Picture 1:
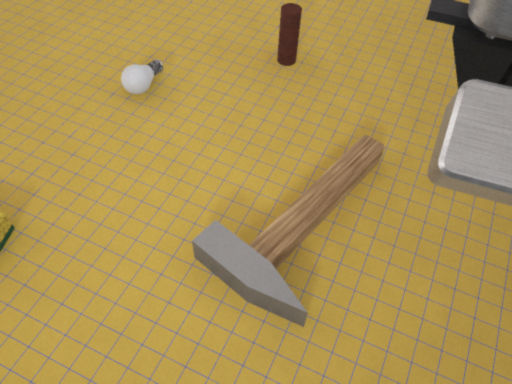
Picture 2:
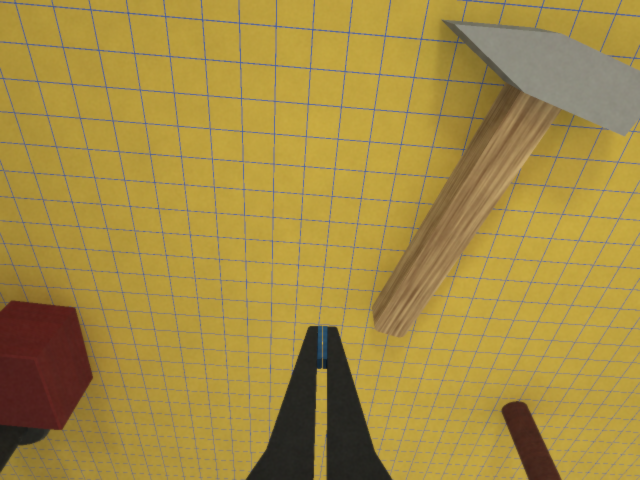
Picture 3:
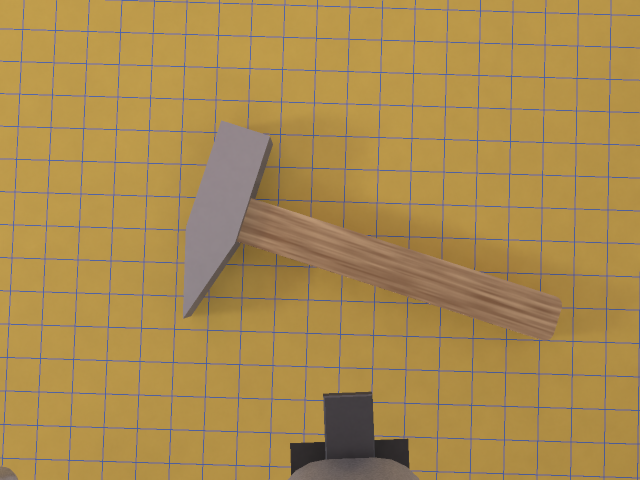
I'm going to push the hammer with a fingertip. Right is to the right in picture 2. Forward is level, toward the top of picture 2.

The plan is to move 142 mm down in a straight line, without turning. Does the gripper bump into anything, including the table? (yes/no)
no
